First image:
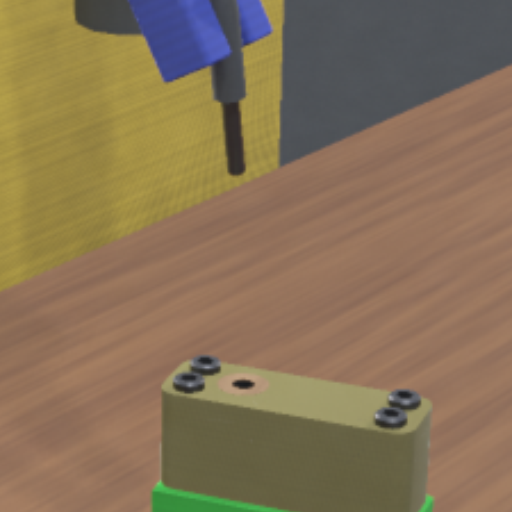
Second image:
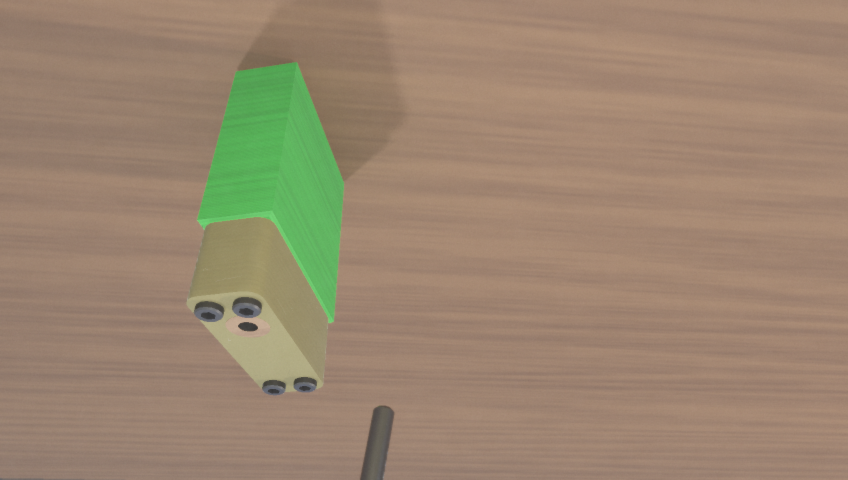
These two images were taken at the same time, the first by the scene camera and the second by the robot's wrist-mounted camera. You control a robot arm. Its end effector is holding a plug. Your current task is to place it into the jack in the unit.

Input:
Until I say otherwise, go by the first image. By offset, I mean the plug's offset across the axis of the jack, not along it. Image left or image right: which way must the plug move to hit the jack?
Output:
Image right
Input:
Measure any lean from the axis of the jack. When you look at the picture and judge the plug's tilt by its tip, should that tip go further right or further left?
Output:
The tip should go further left.
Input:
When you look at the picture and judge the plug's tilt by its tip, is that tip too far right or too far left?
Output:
The tip is too far right.
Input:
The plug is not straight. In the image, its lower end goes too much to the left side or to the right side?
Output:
right
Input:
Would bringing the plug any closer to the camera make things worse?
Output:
No
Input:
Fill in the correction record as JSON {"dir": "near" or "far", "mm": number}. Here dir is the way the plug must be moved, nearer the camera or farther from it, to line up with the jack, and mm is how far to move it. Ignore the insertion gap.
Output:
{"dir": "near", "mm": 41.1}
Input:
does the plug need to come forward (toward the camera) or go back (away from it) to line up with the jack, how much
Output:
forward, 41.1 mm
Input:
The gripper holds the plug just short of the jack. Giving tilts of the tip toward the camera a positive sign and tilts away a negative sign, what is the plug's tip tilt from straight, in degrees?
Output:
-6.8°
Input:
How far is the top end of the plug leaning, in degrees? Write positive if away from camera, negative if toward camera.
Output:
-6.8°
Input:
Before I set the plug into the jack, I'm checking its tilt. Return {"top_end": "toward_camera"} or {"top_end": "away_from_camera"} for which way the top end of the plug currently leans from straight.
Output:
{"top_end": "toward_camera"}
